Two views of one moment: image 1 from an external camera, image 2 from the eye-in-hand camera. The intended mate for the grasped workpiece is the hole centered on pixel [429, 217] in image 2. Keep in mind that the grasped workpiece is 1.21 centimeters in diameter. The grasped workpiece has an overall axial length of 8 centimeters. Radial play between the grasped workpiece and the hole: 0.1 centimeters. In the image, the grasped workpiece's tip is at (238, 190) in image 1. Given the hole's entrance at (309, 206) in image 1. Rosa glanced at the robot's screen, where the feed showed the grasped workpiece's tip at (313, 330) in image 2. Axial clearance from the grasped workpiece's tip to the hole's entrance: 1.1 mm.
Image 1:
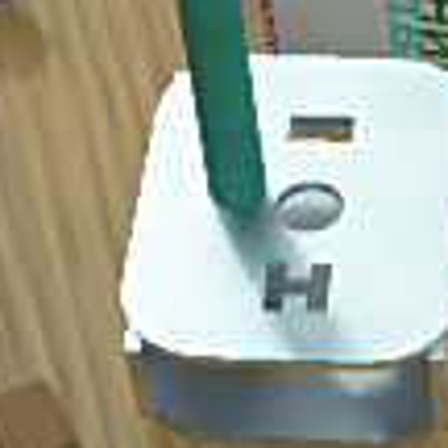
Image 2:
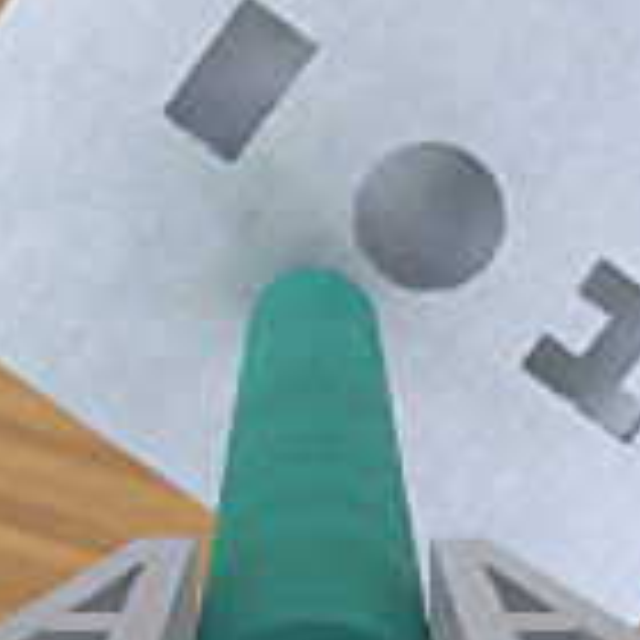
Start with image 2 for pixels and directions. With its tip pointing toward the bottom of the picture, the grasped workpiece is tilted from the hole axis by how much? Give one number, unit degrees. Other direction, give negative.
0
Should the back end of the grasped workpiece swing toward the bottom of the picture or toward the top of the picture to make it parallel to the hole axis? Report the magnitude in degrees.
0°
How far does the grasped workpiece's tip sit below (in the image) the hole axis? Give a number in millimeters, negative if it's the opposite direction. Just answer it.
+10.3
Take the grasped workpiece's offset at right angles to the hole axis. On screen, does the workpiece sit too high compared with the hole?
No
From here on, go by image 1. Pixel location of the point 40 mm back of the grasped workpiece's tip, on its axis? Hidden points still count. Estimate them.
(213, 31)
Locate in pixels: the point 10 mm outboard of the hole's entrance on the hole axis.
(304, 168)
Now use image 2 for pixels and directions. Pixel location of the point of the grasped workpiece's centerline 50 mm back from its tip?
(313, 510)
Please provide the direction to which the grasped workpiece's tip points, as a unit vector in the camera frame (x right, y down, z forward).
[0.00, -0.16, 0.99]
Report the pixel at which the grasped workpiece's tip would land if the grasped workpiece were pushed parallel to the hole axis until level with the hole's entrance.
(313, 327)
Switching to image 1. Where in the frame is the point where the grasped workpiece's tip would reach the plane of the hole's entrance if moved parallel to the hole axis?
(238, 194)
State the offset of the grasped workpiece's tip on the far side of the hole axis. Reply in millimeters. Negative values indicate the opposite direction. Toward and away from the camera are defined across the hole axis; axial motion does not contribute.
+5.7
